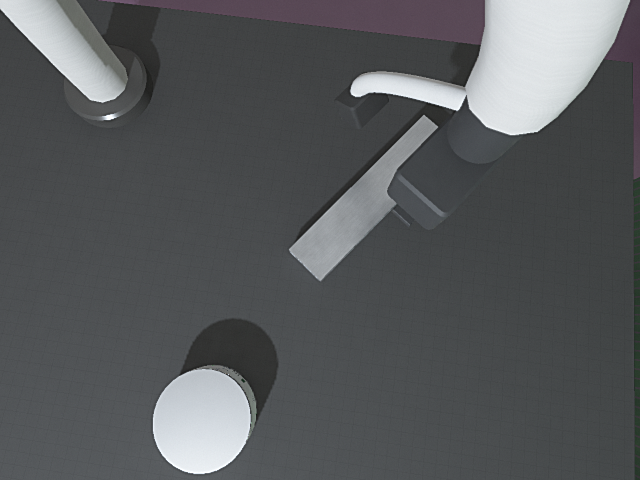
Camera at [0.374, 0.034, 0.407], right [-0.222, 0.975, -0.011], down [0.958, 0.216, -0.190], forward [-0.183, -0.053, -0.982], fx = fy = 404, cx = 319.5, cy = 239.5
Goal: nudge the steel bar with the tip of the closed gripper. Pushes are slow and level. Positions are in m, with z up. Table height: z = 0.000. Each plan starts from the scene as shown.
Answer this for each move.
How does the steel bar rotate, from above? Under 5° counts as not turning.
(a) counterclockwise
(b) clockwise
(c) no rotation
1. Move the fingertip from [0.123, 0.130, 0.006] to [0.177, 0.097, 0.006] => c
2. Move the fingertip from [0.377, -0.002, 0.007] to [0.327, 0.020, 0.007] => c
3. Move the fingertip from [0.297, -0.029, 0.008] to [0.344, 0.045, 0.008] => a
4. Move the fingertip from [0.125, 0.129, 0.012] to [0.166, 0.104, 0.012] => c
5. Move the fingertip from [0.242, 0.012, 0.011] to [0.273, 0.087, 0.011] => a
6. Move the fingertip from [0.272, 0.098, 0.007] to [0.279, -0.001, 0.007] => b
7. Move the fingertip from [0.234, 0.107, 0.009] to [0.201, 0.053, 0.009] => a
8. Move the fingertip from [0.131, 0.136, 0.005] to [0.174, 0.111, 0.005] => c
